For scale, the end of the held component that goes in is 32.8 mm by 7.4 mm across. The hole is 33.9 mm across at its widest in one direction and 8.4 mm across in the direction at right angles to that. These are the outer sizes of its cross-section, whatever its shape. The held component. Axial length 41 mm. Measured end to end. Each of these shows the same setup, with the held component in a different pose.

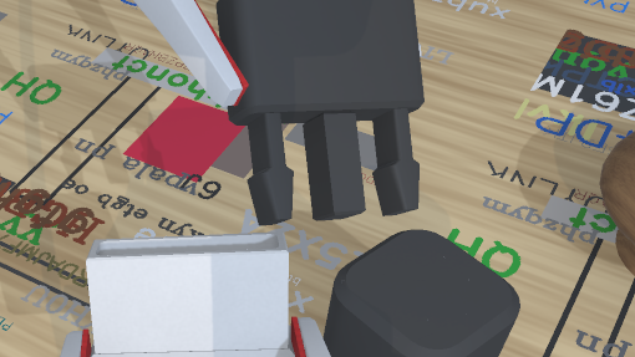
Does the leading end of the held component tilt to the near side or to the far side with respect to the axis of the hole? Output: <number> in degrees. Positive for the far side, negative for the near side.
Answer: -24

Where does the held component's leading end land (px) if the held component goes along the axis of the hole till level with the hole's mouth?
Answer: (338, 236)

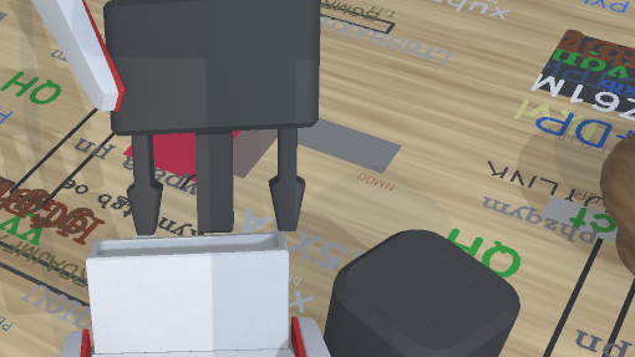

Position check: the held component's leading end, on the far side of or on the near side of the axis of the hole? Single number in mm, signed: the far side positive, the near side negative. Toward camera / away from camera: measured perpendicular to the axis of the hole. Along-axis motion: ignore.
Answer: +3.2

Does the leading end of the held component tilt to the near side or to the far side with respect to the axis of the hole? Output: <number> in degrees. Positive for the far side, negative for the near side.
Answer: -4

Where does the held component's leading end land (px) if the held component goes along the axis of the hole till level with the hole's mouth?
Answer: (216, 237)

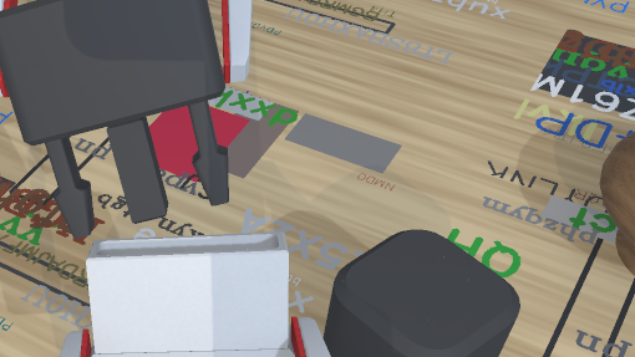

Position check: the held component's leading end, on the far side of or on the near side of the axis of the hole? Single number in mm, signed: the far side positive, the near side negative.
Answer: +2.0

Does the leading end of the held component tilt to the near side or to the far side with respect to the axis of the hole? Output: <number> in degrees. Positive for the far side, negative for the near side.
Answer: -1

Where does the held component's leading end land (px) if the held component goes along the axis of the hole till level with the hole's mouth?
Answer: (153, 243)

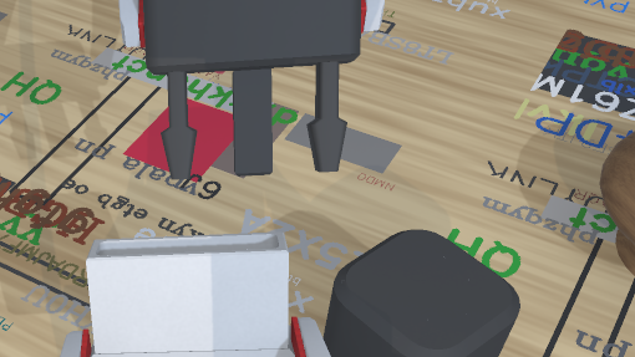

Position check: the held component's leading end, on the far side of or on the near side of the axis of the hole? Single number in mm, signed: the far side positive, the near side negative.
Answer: +2.3

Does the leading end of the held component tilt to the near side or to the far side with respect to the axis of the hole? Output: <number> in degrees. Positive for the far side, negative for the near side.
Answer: -11

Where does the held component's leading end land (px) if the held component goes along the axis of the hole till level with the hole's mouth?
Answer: (253, 237)

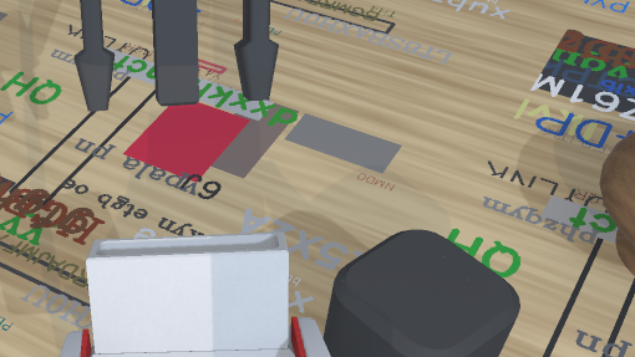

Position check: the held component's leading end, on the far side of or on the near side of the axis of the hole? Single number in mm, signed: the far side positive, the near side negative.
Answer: -7.5

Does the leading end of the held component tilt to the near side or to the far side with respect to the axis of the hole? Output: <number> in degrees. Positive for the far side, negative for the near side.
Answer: -2

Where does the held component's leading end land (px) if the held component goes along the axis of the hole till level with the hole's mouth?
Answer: (184, 258)

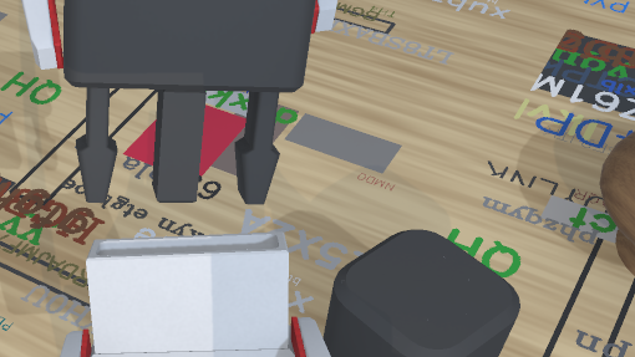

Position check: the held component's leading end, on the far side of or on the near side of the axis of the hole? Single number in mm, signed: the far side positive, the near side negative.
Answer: -13.2

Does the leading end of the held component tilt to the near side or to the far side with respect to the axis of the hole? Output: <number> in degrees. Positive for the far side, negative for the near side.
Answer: +5

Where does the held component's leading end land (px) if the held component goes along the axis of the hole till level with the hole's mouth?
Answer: (177, 269)
